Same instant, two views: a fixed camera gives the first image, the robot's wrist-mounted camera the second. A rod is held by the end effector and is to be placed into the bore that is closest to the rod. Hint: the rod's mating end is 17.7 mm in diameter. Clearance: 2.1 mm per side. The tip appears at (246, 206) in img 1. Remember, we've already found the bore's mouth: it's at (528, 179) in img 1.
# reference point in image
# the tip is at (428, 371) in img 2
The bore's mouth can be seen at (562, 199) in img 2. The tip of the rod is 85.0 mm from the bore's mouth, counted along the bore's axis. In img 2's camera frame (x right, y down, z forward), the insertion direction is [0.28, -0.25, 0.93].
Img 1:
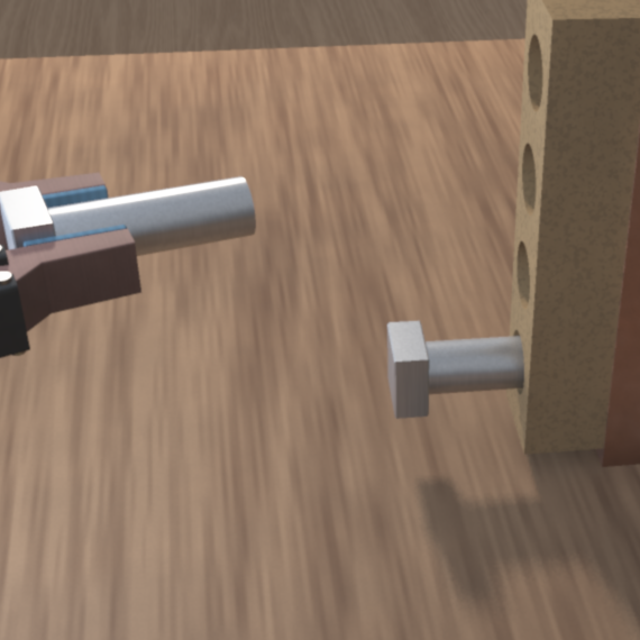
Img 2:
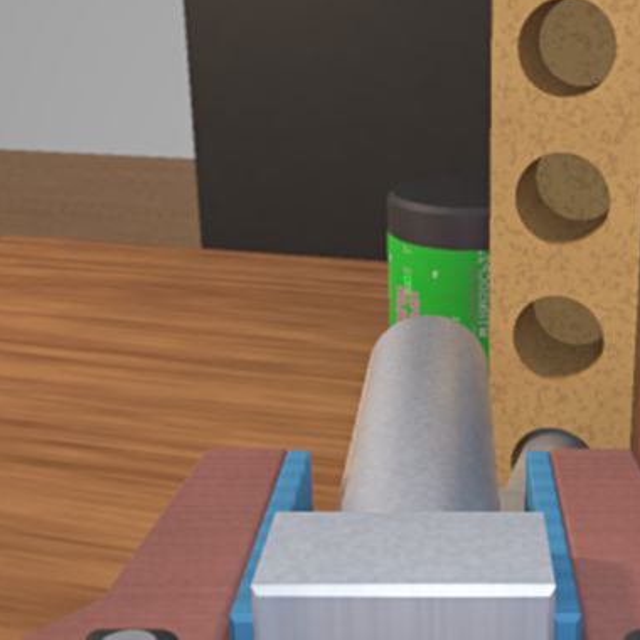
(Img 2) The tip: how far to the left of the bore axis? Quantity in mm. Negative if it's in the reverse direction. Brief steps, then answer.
Tip at (428, 371), bore at (562, 199)
Gap along the axis ≈ 85.0 mm
Pushed straight in, it lands at (540, 229)
Its miss has a component of 20.8 px to the left
Scale that way ≈ 4.33 px/mm
Offset = 20.8 / 4.33 = 4.8 mm
Answer: 4.8
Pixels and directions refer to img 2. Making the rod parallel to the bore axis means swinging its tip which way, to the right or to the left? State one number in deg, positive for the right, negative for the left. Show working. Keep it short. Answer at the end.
Tip at (428, 371)
50 mm back along its center line: (414, 577)
If it were straight, that would be at (273, 568)
The difference has a component of 135.0 px to the right
At about 9.72 px/mm, that's 135.0 / 9.72 = 13.9 mm
Its rear end leans asin(13.9 / 50) = 16° that way, so its tip points to the left
Answer: 16
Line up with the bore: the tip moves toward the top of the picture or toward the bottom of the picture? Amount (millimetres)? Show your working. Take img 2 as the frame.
Tip at (428, 371), bore at (562, 199)
Gap along the axis ≈ 85.0 mm
Pushed straight in, it lands at (540, 229)
Its miss has a component of 31.5 px toward the bottom of the picture
Scale that way ≈ 4.24 px/mm
Offset = 31.5 / 4.24 = 7.4 mm
Answer: 7.4 mm up
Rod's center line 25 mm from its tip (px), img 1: (163, 220)
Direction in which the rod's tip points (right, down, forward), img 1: [0.90, -0.23, 0.38]
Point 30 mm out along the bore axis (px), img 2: (535, 232)
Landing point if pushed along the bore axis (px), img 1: (524, 193)
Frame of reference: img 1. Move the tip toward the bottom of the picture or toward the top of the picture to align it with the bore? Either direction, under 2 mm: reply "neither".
Up
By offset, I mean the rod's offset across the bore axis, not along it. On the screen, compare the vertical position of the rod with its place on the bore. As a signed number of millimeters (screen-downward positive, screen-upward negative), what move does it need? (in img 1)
-4.3 mm
